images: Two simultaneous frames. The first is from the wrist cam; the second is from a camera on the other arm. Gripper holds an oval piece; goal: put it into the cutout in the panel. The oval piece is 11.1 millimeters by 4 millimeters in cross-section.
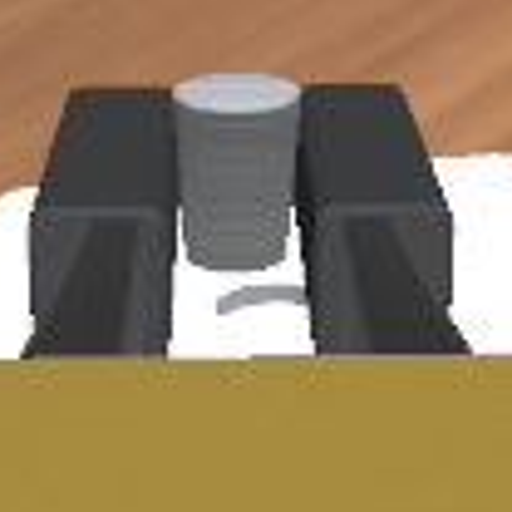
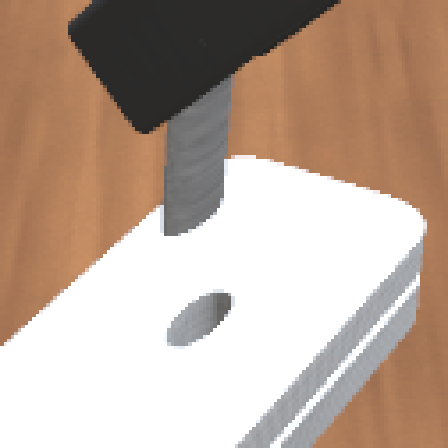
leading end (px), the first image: [235, 256]
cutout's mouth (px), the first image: [267, 304]
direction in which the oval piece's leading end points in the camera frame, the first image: [0.00, 0.43, 0.90]
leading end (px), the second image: [192, 216]
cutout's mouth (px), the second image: [199, 318]
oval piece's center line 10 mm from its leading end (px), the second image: [197, 138]
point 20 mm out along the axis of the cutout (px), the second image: [198, 177]
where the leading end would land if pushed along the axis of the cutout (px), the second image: [193, 332]
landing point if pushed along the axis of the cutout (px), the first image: [244, 312]
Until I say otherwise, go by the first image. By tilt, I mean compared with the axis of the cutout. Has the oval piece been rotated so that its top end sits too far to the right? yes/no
yes
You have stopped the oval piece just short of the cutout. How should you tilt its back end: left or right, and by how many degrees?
Left, 3°
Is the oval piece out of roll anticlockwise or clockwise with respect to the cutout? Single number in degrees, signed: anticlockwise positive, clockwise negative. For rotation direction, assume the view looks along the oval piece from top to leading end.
-2
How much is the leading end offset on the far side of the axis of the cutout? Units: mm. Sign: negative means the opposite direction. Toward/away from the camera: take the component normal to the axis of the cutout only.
-0.6
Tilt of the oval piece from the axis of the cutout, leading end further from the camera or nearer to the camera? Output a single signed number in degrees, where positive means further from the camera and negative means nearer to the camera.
+2
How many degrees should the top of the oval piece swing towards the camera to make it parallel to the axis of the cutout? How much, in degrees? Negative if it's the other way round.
-2
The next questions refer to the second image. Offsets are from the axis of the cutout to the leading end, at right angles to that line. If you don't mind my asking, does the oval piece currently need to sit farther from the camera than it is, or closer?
farther
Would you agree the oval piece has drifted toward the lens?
Yes
